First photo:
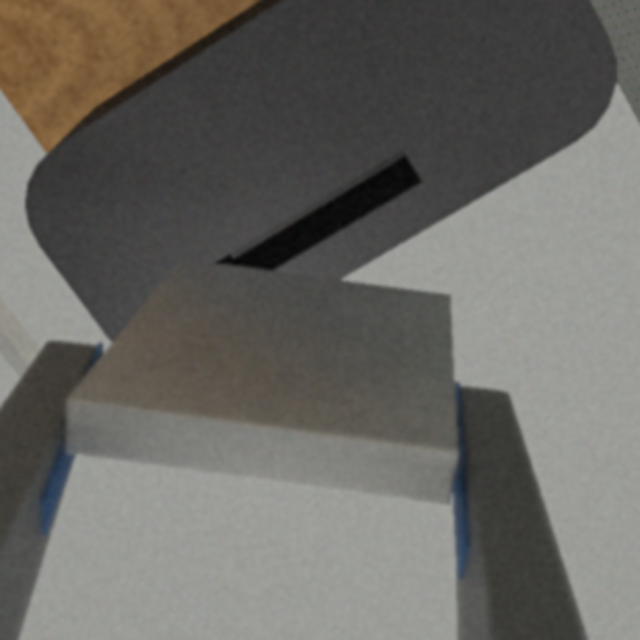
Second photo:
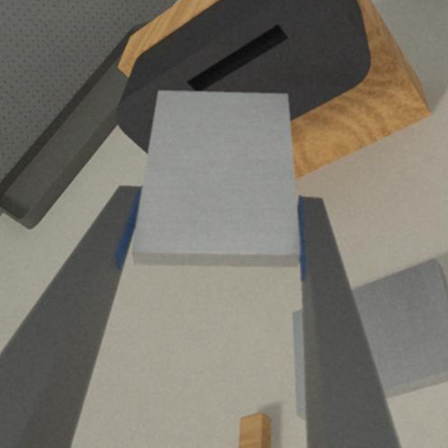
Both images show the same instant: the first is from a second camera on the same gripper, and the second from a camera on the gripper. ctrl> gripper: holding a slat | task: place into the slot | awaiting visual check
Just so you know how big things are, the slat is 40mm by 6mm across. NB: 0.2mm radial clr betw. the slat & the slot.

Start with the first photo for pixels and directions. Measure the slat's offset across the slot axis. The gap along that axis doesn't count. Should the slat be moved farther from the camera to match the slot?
No
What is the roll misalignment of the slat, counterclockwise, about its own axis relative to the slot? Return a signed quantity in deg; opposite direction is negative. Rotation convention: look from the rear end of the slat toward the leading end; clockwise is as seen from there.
-39
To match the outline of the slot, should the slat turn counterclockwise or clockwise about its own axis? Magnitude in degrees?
39 deg counterclockwise
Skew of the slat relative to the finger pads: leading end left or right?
right
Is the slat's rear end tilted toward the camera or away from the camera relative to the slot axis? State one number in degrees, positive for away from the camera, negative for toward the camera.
-4
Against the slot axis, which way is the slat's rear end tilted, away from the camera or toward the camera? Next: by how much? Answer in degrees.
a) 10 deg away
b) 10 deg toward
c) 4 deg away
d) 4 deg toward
d
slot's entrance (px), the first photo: (308, 228)
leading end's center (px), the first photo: (313, 295)
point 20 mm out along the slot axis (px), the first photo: (302, 267)
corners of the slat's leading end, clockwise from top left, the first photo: (180, 258), (450, 294), (445, 333), (177, 297)
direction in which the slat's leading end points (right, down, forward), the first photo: [0.06, -0.29, 0.95]
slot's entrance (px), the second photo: (235, 60)
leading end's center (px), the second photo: (223, 99)
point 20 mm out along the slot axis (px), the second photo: (231, 93)
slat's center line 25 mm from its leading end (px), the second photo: (221, 156)
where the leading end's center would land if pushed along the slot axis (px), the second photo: (229, 55)
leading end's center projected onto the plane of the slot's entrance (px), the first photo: (320, 241)
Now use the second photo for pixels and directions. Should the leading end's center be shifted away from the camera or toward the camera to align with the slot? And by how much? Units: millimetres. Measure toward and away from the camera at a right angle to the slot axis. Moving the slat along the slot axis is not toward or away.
1.9 mm away
